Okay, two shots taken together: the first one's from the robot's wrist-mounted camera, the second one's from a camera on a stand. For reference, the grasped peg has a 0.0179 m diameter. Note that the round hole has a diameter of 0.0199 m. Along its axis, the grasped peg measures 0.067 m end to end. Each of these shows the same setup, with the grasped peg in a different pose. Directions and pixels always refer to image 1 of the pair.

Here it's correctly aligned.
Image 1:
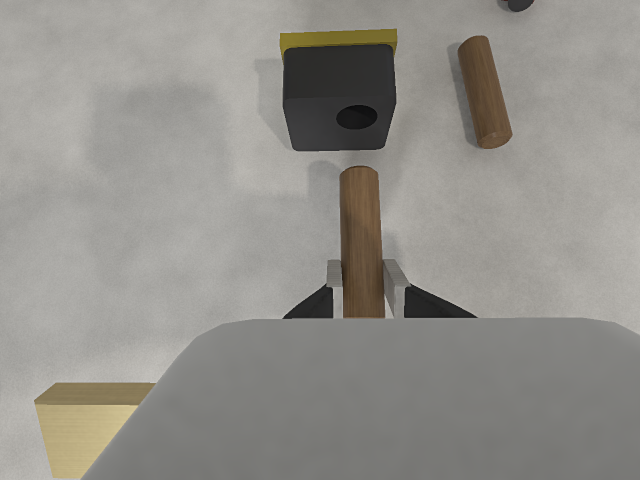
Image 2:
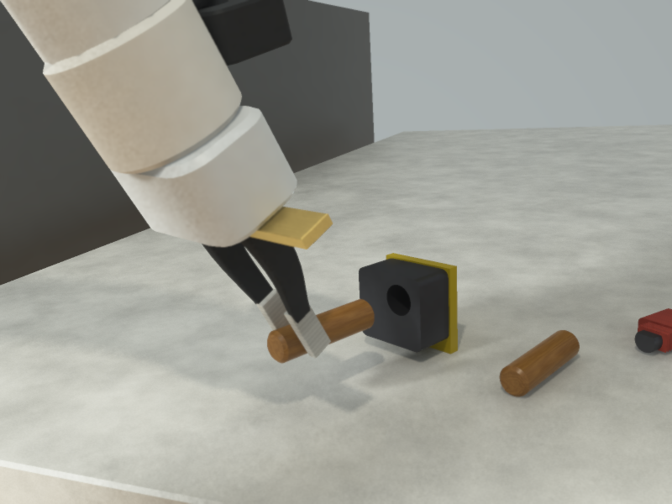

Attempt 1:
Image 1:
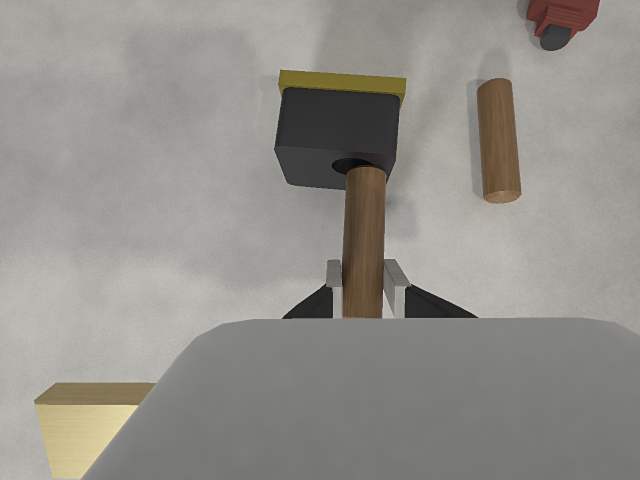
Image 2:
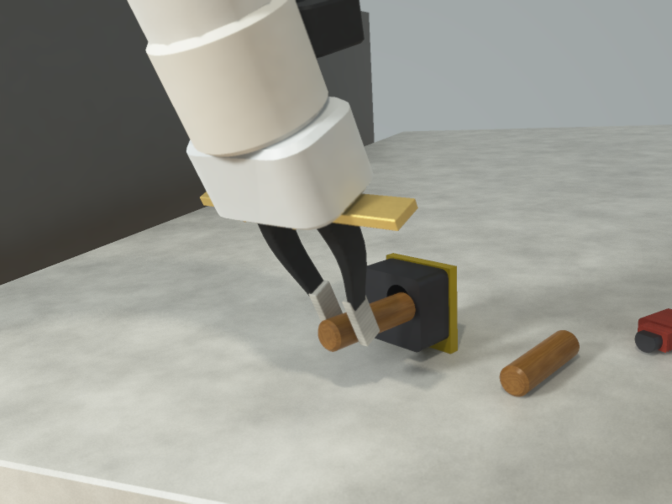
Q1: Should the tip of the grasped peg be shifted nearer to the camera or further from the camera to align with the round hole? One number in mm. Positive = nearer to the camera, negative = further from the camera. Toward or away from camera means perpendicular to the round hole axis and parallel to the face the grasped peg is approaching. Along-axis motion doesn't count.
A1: 2
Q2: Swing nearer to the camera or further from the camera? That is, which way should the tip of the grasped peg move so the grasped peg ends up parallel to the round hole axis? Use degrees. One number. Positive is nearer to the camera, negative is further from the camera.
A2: 2
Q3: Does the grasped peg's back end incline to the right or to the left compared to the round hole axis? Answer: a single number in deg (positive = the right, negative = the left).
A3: 3
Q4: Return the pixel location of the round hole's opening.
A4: [353, 167]
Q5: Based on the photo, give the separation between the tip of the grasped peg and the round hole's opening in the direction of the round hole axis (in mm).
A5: 1 mm
